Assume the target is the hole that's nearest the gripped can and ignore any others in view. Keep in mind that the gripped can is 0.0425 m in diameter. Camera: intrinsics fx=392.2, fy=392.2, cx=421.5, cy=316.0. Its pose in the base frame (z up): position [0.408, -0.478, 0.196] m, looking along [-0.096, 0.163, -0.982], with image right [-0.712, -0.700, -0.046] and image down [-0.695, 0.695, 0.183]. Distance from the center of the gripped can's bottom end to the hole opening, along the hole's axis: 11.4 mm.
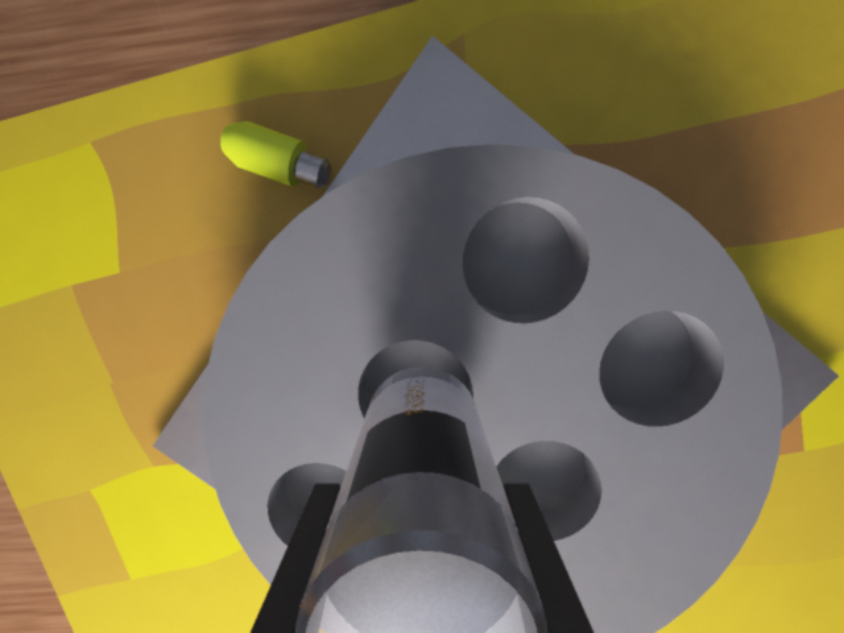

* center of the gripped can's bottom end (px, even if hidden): (422, 417)
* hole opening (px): (415, 396)
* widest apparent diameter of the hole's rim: 116 px
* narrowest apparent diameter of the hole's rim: 109 px
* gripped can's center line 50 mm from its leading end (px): (422, 496)
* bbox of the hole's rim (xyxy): [357, 340, 473, 449]
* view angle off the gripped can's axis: 24°
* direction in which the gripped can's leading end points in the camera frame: [0.00, -0.17, 0.99]
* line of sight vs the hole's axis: 22°
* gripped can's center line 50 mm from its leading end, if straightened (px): (414, 498)
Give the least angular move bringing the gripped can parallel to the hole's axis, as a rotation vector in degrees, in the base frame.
[-2, 1, 0]
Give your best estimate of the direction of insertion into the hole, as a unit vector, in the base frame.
[0.00, 0.00, -1.00]
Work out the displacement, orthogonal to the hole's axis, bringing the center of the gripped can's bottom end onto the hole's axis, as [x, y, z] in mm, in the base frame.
[5.3, -0.3, 0.0]
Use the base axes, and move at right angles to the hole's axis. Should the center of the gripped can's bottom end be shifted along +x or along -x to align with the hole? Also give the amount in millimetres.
+x, 5.3 mm
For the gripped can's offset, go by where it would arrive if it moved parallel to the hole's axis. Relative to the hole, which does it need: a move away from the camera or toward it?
toward
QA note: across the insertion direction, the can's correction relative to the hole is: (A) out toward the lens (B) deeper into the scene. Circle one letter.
A
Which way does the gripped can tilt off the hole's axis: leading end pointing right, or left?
left
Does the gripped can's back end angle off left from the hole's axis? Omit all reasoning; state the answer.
no
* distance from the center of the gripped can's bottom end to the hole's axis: 5.3 mm
